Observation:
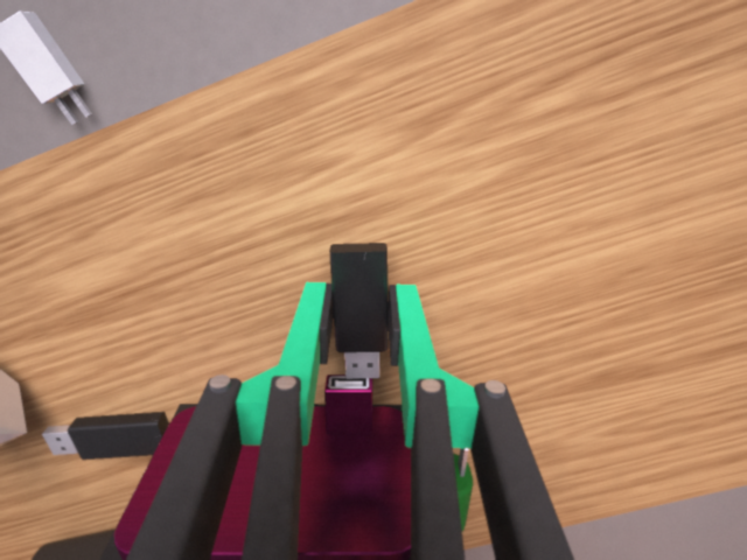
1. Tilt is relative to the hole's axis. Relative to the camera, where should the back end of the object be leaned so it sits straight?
Toward the camera
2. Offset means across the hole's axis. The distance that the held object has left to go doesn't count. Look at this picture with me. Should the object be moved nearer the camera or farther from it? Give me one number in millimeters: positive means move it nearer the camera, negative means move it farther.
+3.6 mm
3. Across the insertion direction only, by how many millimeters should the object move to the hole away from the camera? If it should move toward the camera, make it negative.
-3.6 mm
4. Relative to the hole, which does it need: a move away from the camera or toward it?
toward
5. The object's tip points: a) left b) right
b
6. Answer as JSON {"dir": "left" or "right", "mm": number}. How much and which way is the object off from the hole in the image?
{"dir": "right", "mm": 5.0}
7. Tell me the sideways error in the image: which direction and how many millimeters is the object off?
Right, 5.0 mm
